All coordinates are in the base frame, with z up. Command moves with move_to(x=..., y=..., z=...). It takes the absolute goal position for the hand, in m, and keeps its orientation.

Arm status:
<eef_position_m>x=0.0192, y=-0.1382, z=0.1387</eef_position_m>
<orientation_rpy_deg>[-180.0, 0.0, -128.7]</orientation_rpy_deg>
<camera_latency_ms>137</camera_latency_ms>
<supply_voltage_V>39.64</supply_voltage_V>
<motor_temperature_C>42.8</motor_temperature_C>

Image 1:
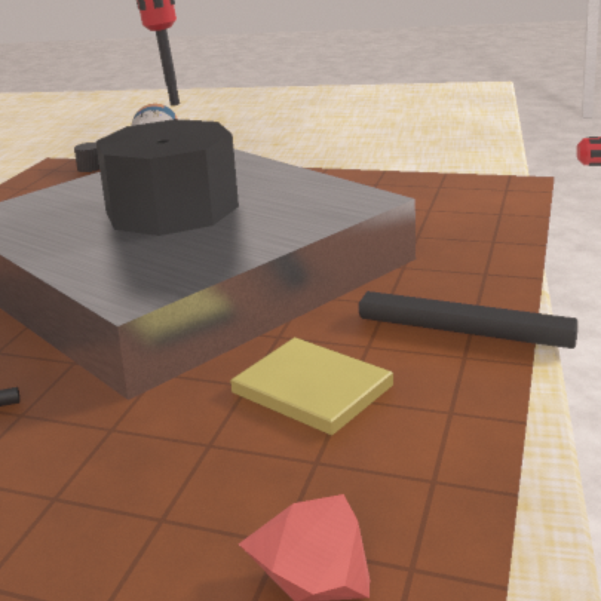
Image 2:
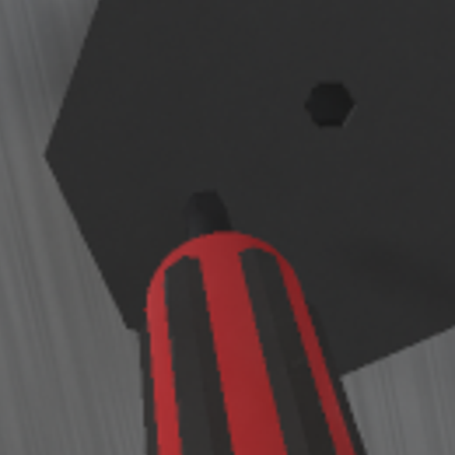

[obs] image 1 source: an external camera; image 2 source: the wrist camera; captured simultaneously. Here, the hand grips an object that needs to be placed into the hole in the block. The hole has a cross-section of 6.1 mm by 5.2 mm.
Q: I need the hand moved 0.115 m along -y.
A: move_to(x=0.0192, y=-0.2532, z=0.1387)
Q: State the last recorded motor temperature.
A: 42.8 C
